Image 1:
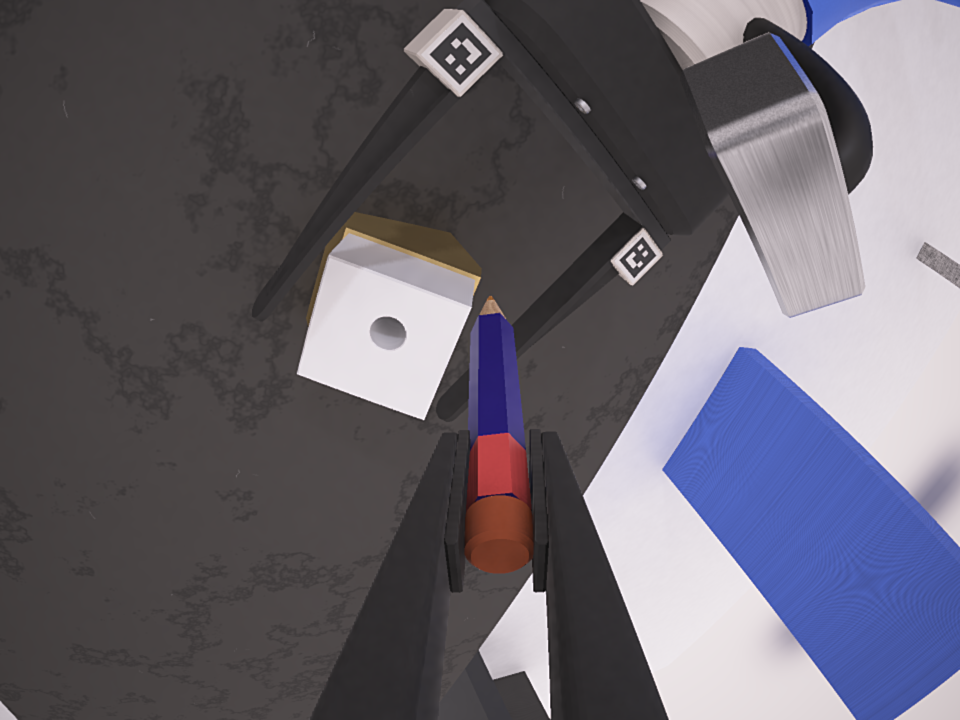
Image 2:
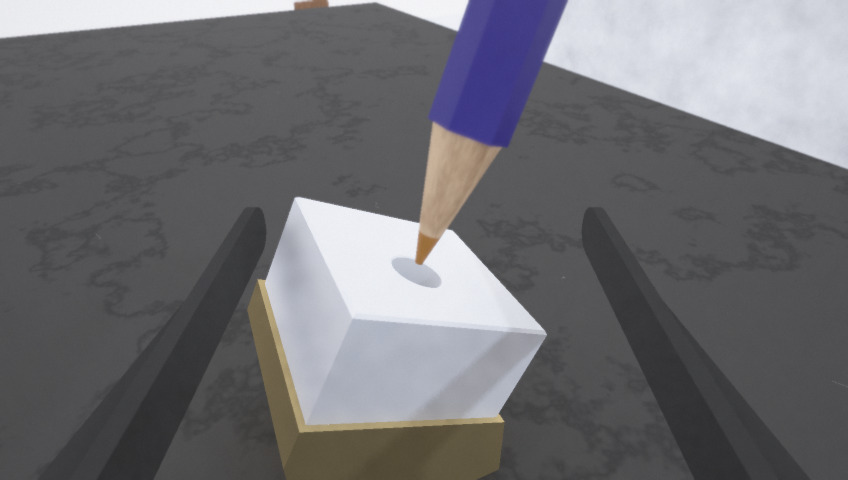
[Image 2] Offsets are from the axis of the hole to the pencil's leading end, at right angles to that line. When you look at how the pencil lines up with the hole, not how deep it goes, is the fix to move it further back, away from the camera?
Yes
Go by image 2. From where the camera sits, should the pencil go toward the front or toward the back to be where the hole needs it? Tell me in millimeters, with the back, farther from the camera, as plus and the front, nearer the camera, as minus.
+40.7 mm
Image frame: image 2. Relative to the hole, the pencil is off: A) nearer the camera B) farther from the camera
A
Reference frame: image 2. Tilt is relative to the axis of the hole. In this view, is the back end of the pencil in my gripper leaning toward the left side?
Yes
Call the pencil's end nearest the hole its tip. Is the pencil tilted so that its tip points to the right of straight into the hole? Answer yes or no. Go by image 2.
yes
